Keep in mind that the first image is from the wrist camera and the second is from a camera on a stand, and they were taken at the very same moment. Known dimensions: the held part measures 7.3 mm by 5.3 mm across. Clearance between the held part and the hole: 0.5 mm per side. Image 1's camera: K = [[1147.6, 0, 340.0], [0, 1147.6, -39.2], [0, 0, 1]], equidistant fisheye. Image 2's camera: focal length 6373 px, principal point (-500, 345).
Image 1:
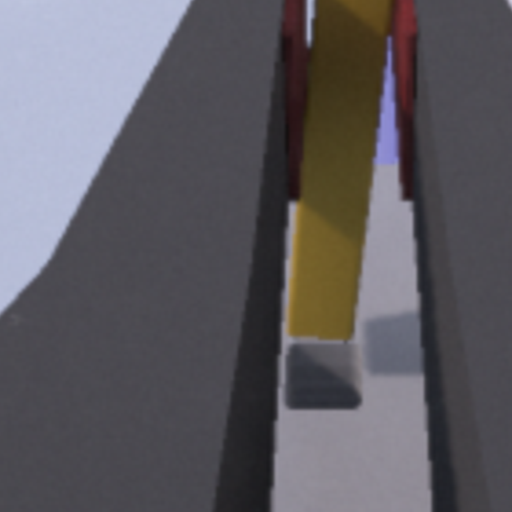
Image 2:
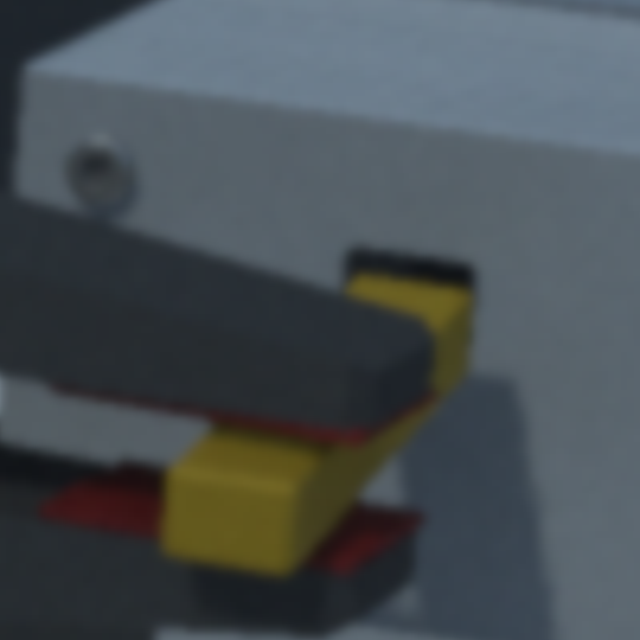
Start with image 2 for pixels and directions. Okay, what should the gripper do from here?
Swing the held part's tail end 6° toward the top of the picture, pivoting on its tip. Move the held part 1.8 mm left. Then slide it straight in.
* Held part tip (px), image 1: (320, 313)
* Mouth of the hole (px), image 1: (323, 375)
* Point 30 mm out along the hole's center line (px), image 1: (316, 53)
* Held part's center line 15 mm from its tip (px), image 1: (336, 159)
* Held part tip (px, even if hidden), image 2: (413, 324)
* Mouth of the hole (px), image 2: (407, 305)
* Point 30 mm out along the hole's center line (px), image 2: (259, 411)
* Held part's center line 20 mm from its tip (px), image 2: (315, 428)
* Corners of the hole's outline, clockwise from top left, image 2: (344, 243), (479, 263), (469, 366), (335, 345)
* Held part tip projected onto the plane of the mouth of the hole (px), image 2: (437, 306)
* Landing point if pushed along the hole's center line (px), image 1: (321, 360)
